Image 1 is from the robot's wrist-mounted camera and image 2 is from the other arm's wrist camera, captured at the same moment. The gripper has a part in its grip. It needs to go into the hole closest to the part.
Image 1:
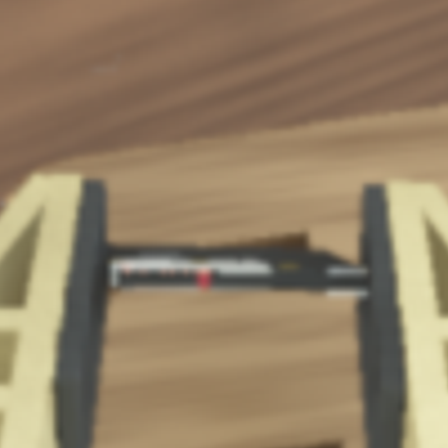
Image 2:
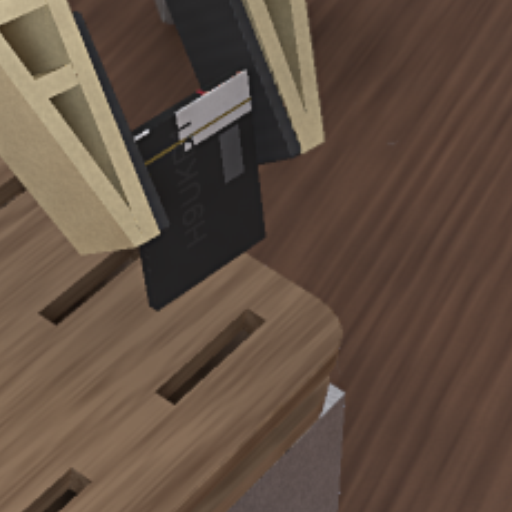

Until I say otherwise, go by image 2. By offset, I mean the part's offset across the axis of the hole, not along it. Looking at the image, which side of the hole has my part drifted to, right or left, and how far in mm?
Left, 3 mm
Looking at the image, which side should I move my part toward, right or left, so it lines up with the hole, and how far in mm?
Right, 3 mm
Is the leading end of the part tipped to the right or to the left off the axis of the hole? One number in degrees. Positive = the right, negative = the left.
+15
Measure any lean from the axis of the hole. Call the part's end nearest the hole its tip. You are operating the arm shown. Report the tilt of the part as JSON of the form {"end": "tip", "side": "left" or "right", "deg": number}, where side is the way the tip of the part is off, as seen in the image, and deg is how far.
{"end": "tip", "side": "right", "deg": 15}
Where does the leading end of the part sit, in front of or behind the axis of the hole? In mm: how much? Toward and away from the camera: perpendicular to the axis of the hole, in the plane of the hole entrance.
0 mm
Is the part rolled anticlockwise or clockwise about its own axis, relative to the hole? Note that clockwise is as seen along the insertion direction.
Clockwise
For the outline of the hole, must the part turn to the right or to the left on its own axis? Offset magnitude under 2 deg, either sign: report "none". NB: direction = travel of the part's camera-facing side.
Right
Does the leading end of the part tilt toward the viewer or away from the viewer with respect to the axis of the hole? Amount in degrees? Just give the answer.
Toward, 6 deg
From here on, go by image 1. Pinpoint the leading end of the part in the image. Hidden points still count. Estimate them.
(215,255)
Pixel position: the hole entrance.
(202,263)
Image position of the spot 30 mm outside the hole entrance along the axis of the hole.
(199,208)
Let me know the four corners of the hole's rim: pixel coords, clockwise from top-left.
(92,261), (308,230), (313,264), (96,295)
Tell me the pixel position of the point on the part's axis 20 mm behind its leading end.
(230,269)
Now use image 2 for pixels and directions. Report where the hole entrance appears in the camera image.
(211,355)
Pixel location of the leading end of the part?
(208,272)
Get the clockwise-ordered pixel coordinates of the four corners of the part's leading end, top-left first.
(149,307), (257,233), (266,238), (158,312)
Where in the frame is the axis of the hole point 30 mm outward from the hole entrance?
(237,227)
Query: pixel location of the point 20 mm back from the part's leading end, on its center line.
(193,169)
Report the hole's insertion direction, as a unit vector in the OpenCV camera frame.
[-0.12, 0.66, 0.74]
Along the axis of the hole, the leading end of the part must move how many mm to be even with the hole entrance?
19 mm
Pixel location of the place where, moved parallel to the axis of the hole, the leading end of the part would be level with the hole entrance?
(194,350)
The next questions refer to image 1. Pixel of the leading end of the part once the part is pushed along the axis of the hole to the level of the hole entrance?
(215,285)
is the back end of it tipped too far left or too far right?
right
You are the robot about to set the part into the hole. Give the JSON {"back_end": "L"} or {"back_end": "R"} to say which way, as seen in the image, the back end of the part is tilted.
{"back_end": "R"}
